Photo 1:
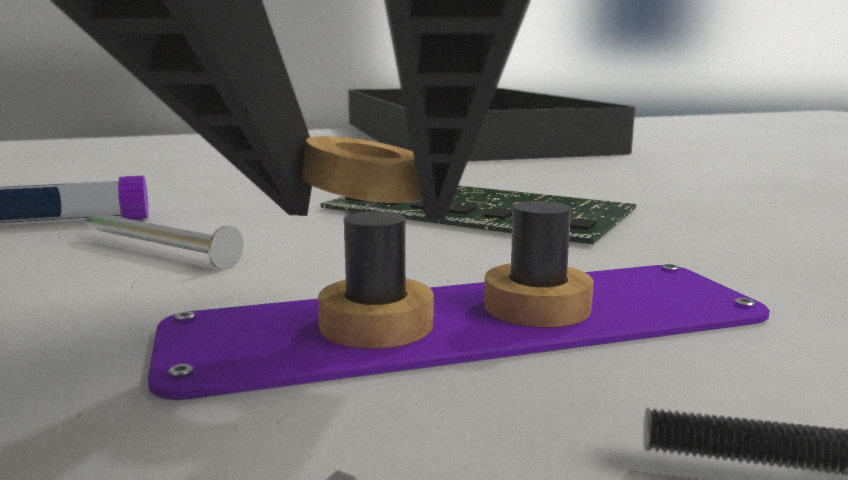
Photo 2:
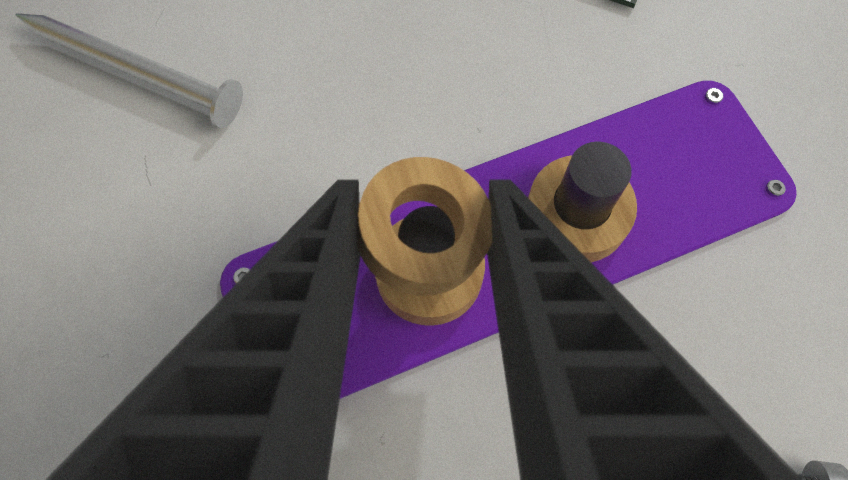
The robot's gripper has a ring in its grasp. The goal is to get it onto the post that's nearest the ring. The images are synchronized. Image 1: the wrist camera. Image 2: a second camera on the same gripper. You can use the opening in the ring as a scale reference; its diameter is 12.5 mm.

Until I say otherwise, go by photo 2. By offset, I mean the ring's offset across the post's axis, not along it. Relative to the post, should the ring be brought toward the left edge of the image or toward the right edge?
It should be brought toward the right edge.
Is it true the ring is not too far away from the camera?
Yes
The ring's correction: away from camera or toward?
Away from the camera.
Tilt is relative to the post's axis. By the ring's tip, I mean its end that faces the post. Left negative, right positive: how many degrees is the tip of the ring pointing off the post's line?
-10.5°
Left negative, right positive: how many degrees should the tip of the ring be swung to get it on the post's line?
10.5°
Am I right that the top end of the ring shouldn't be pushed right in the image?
Yes
